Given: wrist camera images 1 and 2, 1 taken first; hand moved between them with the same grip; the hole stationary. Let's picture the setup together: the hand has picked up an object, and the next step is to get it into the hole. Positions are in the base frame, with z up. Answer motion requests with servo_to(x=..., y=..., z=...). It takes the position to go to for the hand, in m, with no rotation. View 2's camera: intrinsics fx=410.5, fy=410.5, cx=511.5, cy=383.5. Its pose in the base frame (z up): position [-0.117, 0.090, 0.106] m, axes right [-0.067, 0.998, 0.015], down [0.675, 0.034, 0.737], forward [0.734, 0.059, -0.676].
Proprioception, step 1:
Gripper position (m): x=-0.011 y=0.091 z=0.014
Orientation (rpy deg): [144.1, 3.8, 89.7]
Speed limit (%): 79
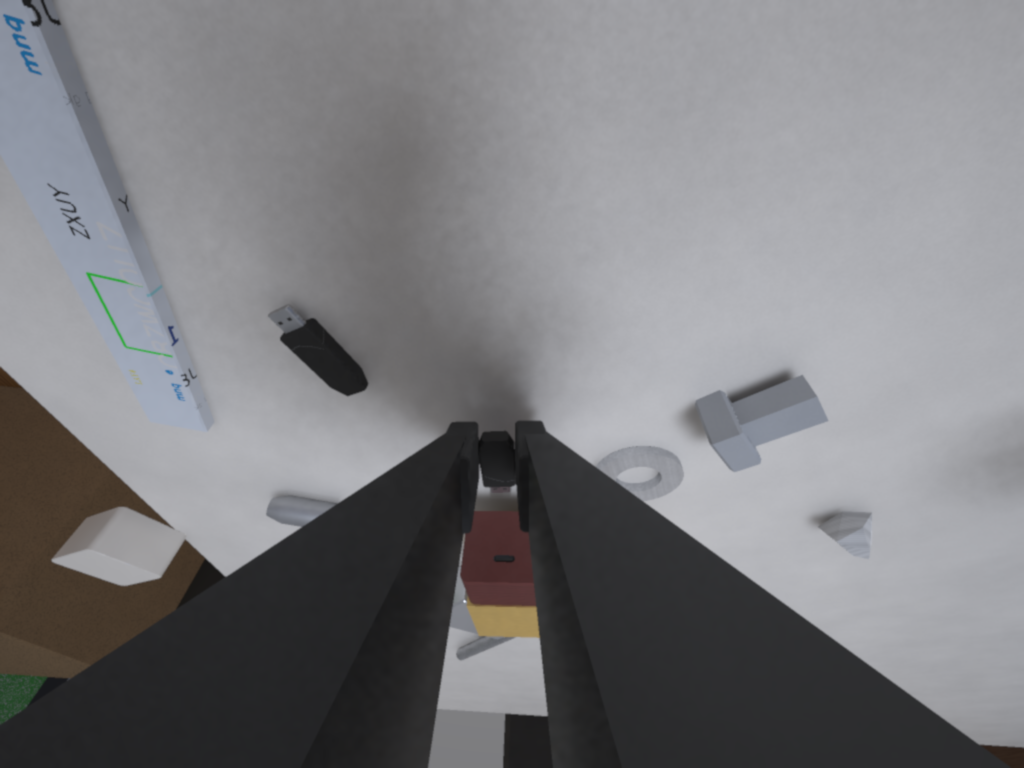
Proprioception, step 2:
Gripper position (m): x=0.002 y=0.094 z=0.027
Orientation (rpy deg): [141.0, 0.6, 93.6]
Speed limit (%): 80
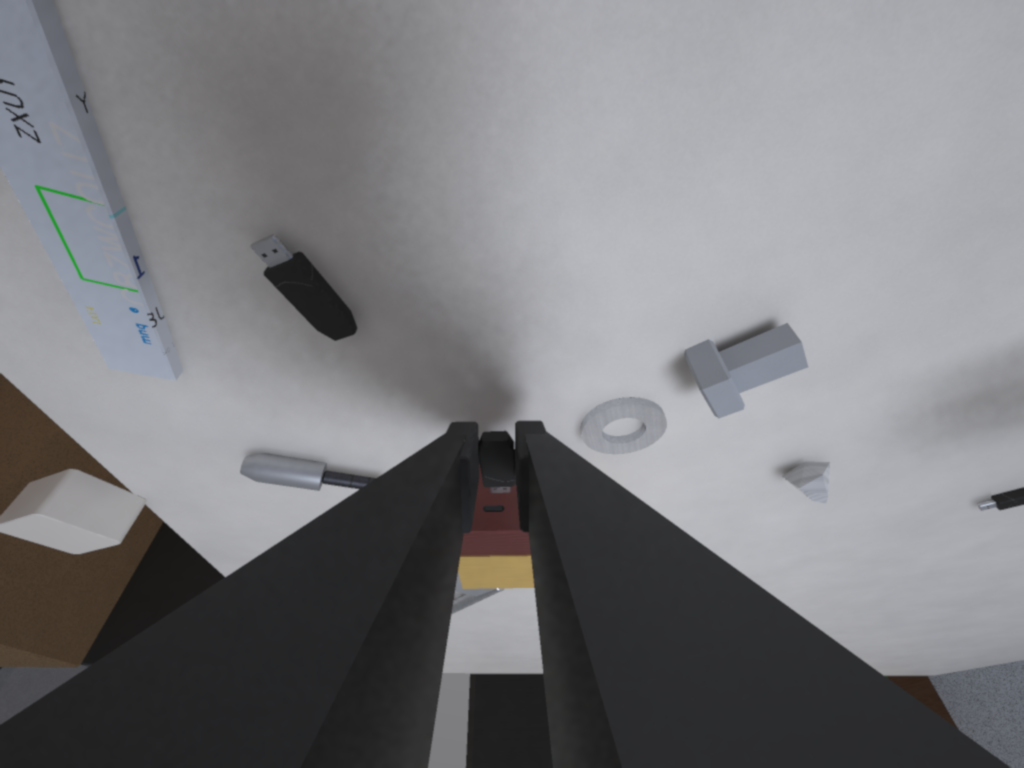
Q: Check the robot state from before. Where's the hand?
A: x=0.002 y=0.094 z=0.027
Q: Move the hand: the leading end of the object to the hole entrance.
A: servo_to(x=0.012, y=0.092, z=0.030)
